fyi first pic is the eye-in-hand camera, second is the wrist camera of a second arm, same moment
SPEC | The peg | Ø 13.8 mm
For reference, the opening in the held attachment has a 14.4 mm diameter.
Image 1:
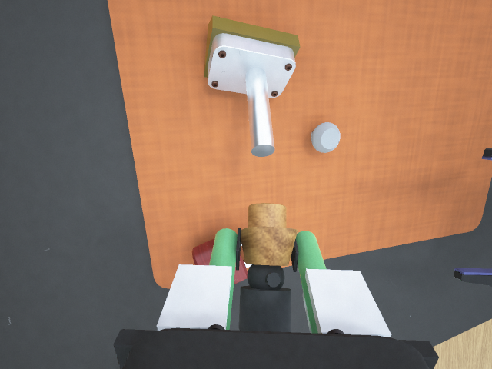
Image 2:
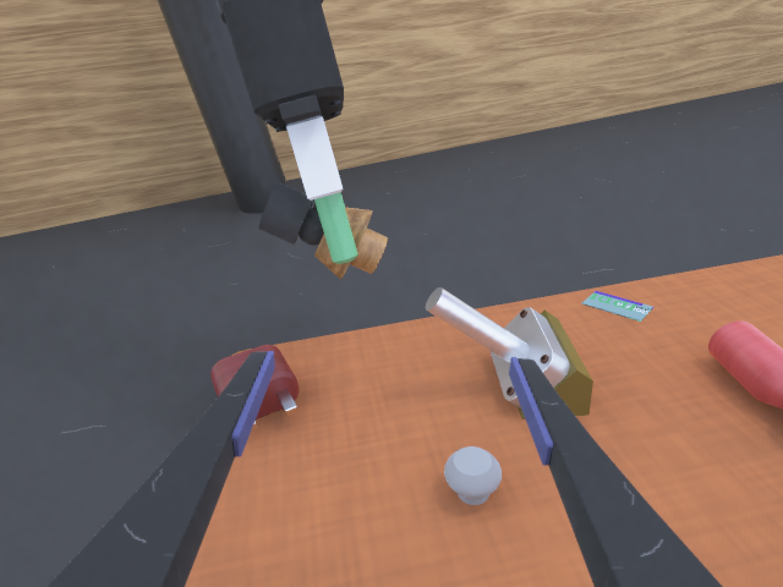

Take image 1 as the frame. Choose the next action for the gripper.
Swing the held attachment's tail end 7° right and 8° toward the camera, pivoting on its leading end. Shift the held attachment 0.7 mm right and 3.3 mm away from the camera. Then slide it straight on.
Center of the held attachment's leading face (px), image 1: (267, 206)
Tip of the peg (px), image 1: (263, 150)
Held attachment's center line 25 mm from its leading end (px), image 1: (266, 256)
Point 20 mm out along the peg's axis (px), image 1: (266, 182)
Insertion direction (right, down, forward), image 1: [-0.06, -0.91, 0.41]
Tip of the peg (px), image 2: (433, 298)
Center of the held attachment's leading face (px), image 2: (379, 255)
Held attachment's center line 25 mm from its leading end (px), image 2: (332, 234)
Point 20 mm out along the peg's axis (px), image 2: (401, 278)
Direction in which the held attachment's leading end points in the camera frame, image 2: [0.90, 0.40, 0.15]
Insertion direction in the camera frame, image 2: [0.81, 0.51, 0.27]
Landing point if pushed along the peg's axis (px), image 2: (436, 293)
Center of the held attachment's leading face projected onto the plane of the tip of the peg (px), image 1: (261, 148)
